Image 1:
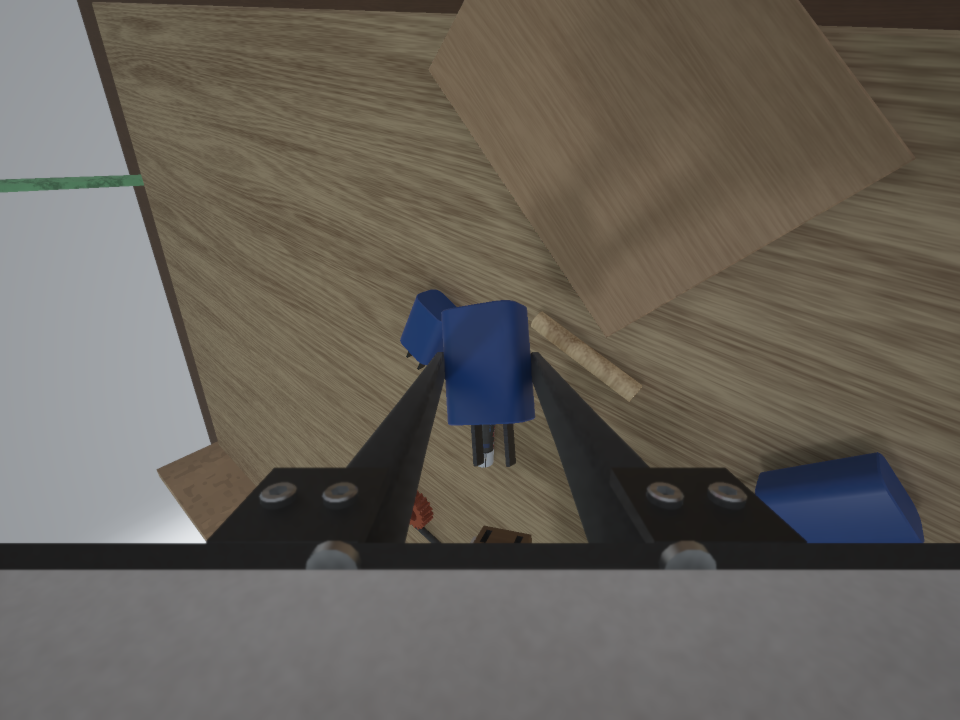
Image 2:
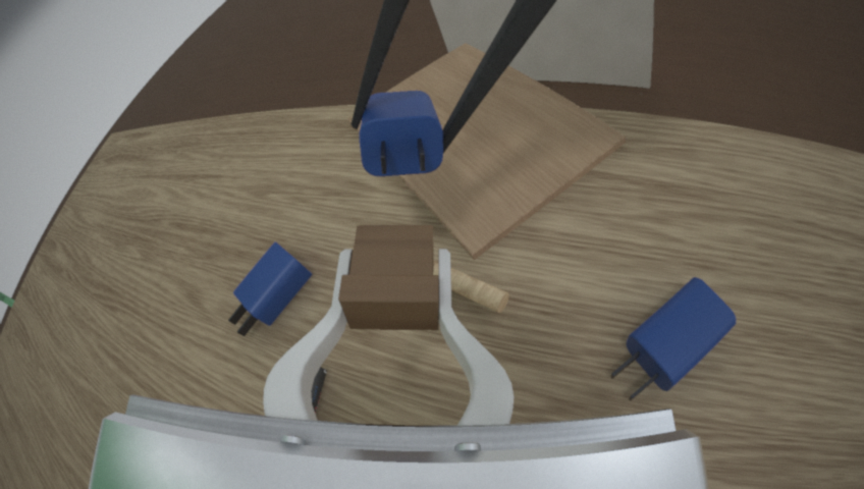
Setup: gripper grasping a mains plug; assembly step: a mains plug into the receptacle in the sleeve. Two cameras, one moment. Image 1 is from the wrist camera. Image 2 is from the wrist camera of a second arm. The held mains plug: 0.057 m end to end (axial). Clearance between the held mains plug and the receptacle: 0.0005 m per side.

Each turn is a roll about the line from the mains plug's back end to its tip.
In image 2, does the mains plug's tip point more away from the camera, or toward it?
Toward
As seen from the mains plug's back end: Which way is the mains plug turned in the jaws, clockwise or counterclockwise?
Clockwise
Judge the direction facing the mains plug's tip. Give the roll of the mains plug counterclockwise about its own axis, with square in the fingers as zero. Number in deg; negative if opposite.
+25
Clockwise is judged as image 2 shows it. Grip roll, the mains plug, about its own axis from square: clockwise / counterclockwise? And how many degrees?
25° counterclockwise
